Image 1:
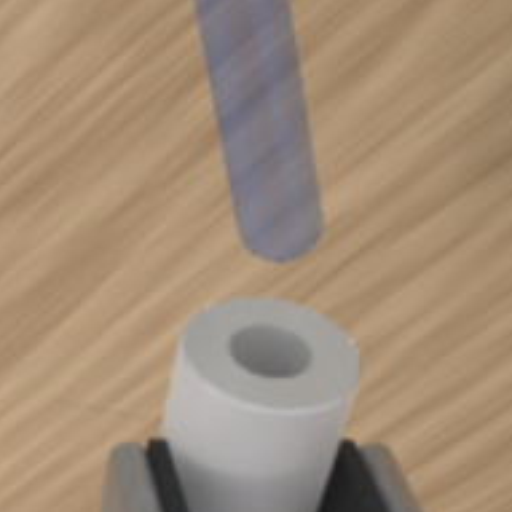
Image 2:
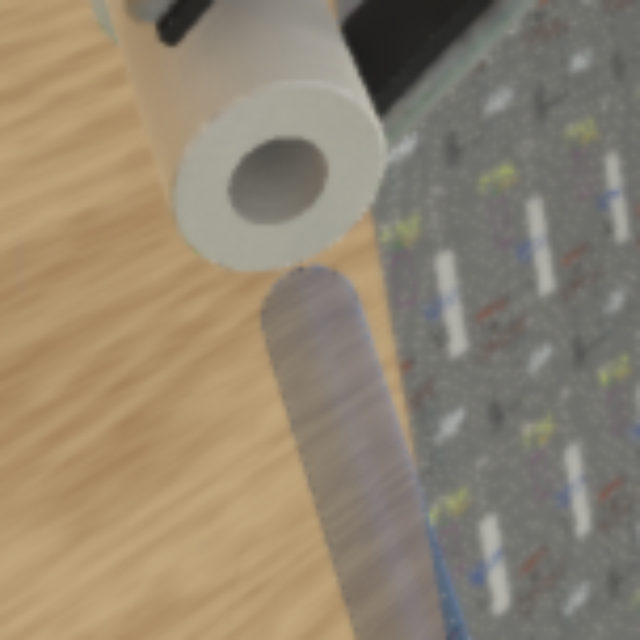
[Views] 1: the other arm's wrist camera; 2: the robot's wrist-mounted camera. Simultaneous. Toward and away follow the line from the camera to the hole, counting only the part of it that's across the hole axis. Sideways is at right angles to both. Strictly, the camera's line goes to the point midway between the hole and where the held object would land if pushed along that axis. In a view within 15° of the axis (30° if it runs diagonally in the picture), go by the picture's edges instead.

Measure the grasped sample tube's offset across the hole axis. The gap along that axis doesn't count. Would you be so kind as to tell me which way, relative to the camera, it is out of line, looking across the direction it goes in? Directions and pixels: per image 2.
Away from the camera
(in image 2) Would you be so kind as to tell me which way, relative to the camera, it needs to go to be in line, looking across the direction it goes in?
Toward the camera
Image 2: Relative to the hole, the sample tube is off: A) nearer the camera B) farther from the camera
B
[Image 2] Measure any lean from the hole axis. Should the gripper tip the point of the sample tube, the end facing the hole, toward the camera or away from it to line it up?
Away from it
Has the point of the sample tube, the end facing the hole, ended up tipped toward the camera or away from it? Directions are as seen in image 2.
Toward the camera
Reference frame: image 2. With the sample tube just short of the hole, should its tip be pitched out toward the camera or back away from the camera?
Back away from the camera
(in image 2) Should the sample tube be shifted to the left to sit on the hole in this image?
No
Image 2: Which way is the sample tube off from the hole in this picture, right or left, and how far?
Left, 1.1 mm
